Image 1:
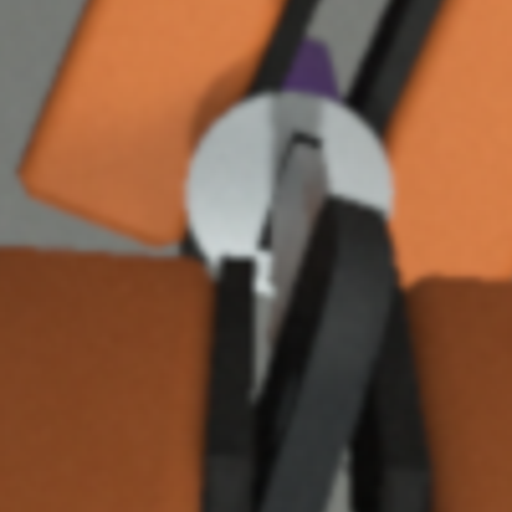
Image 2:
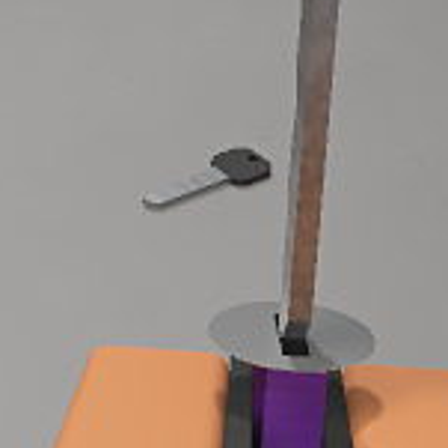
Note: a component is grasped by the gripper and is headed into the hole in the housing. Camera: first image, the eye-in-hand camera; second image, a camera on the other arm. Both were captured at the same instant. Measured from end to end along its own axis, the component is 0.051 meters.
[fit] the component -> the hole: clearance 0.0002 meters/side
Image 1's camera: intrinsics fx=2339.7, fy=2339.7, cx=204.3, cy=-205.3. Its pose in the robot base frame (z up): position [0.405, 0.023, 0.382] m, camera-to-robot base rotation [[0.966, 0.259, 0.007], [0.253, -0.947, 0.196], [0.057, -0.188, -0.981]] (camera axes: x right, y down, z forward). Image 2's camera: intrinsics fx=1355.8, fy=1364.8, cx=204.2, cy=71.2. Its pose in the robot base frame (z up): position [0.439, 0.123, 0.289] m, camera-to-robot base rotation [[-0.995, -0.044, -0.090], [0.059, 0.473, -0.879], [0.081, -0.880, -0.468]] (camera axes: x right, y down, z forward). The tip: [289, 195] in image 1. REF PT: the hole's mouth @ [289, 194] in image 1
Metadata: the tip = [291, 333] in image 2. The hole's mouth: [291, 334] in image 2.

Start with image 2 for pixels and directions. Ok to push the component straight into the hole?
Yes. It's lined up and straight, so slide it straight in.
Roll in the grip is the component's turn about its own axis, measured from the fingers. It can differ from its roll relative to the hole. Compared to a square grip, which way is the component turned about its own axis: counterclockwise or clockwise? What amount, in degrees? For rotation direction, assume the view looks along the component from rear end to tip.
14 degrees clockwise
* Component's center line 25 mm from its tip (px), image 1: [300, 291]
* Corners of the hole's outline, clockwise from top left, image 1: [293, 129], [325, 139], [286, 259], [254, 249]
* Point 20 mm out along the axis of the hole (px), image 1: [298, 270]
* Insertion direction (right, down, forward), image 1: [0.01, -0.07, 1.00]
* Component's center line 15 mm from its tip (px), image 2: [305, 168]
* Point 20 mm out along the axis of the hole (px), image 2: [309, 112]
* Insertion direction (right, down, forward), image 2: [-0.06, 0.97, 0.22]
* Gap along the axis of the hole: 0 mm
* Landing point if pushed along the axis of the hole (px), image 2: [291, 334]
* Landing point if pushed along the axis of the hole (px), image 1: [289, 194]
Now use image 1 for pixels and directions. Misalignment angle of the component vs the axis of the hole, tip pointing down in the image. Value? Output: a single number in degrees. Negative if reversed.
0
